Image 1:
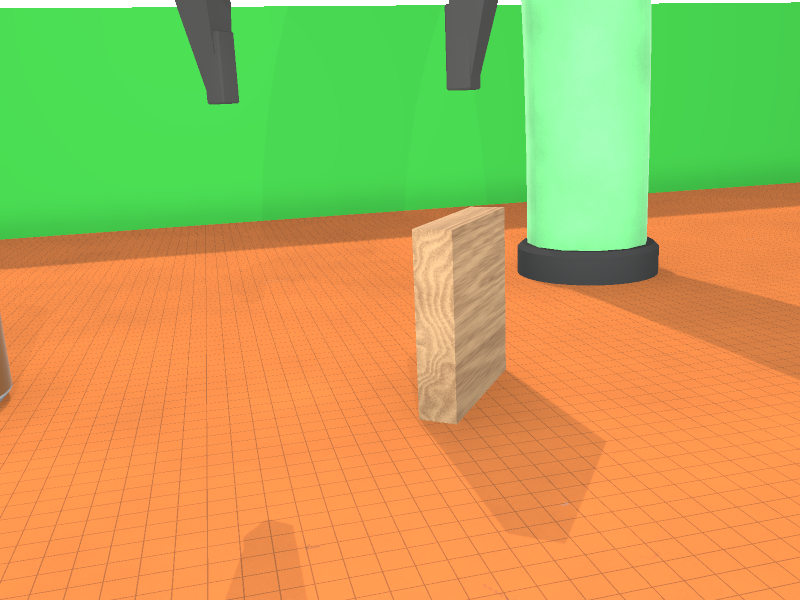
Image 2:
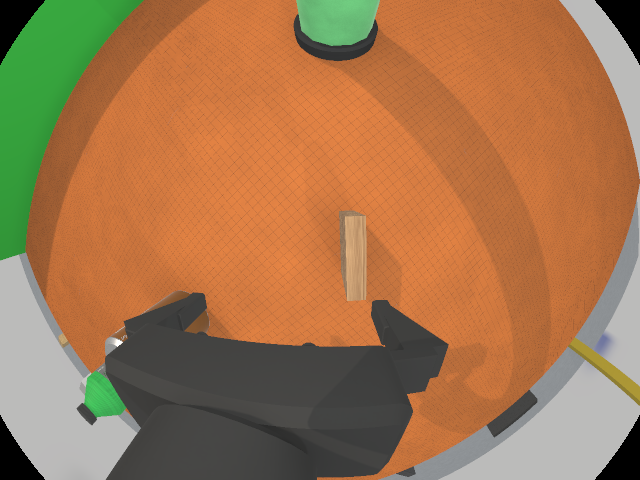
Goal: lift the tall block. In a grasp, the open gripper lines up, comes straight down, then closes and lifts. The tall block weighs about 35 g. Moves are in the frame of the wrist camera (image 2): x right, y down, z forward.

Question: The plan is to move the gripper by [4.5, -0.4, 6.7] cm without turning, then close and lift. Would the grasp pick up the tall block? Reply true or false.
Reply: true

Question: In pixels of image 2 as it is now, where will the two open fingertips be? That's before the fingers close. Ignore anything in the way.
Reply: [295, 277] and [405, 277]

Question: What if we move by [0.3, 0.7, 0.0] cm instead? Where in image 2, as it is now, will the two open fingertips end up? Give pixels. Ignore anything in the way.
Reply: [212, 313] and [376, 320]

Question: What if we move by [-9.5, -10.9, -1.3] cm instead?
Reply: [105, 140] and [199, 110]

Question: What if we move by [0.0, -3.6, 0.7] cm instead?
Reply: [209, 238] and [369, 240]

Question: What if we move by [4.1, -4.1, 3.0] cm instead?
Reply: [283, 230] and [421, 232]
